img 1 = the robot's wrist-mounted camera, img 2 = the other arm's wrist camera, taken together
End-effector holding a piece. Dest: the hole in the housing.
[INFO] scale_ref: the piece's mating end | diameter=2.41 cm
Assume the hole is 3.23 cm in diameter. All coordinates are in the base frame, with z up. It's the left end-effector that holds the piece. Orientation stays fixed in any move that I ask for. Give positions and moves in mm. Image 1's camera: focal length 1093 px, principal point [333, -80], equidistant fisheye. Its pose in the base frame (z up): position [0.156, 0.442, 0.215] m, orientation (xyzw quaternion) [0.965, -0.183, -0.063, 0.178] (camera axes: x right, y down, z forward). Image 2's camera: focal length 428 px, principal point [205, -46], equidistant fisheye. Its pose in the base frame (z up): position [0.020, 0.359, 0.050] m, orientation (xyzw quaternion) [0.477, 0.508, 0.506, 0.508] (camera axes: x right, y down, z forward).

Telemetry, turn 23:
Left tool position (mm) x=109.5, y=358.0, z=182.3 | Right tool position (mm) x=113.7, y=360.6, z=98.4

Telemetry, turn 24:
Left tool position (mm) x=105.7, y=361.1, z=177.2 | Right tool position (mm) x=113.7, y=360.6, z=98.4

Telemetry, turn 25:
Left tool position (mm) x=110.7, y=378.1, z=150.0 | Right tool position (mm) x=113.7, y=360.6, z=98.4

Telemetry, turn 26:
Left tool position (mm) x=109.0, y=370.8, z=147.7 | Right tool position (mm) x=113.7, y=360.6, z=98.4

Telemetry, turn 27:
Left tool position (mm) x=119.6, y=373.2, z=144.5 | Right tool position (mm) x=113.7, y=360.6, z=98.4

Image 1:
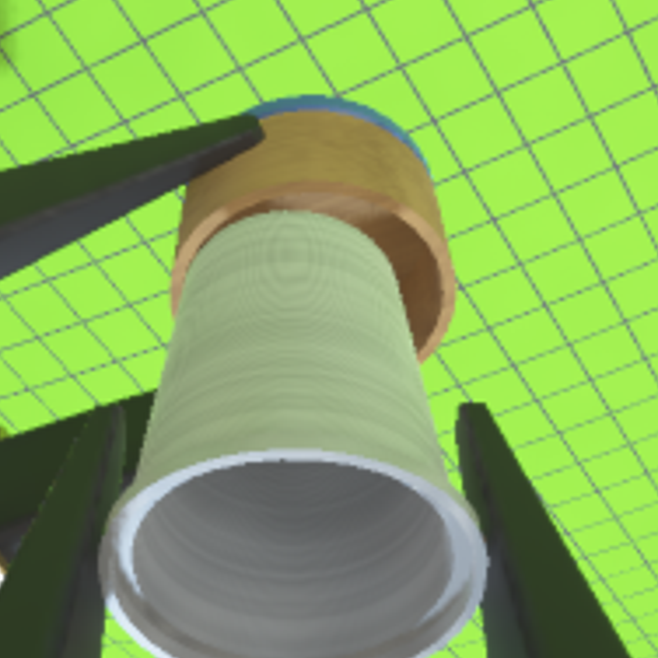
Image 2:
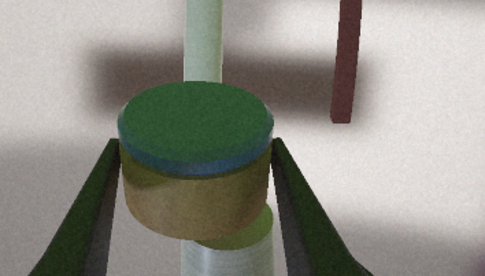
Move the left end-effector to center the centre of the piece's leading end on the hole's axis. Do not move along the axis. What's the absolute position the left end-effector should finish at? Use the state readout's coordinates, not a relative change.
x=119.2, y=364.9, z=144.8
